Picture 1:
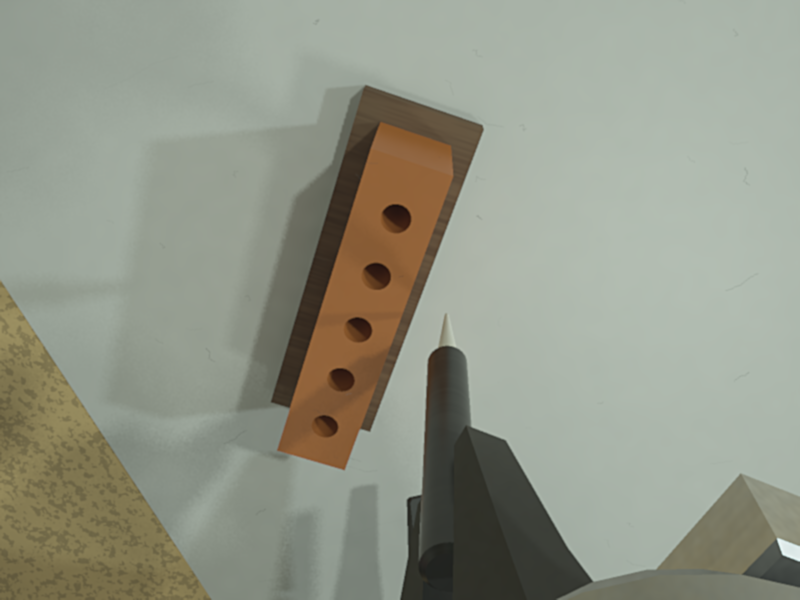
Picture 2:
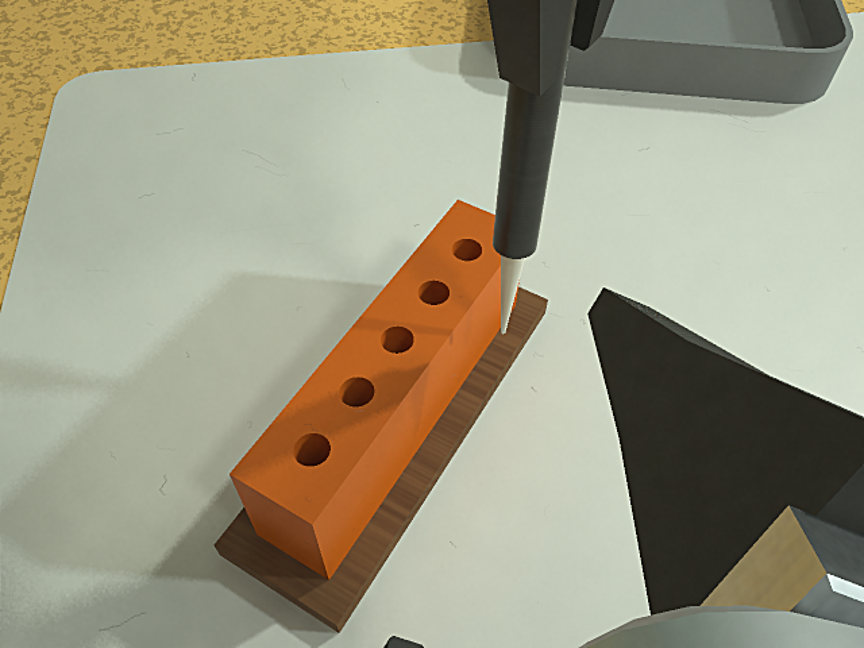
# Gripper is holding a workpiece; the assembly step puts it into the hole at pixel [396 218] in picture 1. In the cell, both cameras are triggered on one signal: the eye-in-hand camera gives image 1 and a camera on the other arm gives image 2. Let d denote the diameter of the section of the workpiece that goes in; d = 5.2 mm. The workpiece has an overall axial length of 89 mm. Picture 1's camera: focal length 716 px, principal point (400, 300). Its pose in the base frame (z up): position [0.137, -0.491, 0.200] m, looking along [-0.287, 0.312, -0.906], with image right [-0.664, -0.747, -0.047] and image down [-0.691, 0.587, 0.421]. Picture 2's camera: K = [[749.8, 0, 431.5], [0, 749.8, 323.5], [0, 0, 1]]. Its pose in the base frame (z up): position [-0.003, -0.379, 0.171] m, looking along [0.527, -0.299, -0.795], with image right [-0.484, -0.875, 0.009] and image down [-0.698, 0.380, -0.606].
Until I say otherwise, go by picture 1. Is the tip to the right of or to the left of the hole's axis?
right

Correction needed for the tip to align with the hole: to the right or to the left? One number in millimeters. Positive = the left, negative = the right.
14

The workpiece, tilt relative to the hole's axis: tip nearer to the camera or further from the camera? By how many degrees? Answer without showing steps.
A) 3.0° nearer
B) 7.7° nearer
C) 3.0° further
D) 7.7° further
C

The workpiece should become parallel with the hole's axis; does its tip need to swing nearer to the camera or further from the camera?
nearer

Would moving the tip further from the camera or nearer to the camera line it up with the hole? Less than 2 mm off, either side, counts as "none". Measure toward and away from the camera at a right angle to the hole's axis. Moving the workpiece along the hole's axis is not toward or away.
nearer

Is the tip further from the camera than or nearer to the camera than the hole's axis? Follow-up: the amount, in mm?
further, 24 mm

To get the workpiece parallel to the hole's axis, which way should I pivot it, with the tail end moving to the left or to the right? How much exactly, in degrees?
right, 0.6°

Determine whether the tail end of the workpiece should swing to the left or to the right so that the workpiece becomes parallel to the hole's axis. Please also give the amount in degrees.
right, 0.6°
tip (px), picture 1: (446, 315)
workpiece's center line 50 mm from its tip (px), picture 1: (447, 420)
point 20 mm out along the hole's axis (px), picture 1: (391, 248)
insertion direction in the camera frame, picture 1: [0.05, -0.42, 0.91]
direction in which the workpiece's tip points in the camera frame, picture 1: [0.06, -0.37, 0.93]
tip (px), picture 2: (503, 332)
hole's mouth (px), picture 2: (467, 249)
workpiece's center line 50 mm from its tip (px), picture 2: (527, 143)
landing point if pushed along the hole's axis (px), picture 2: (502, 337)
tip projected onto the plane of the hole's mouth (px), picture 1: (446, 311)
